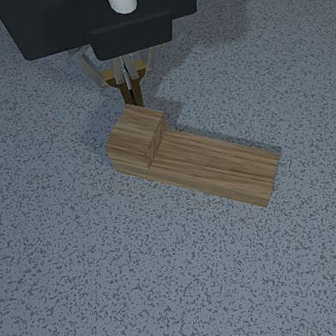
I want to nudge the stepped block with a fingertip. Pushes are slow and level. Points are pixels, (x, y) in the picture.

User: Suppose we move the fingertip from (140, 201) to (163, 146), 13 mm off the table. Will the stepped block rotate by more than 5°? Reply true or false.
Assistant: true
